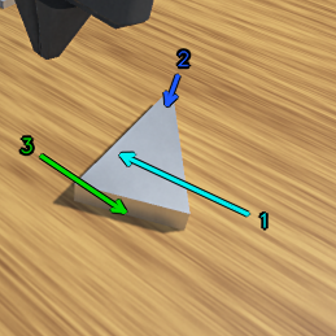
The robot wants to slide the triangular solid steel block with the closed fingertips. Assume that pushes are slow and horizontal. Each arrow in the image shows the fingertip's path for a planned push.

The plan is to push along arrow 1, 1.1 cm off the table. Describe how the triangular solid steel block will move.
It slides, and turns clockwise by about 35° (seen from above).
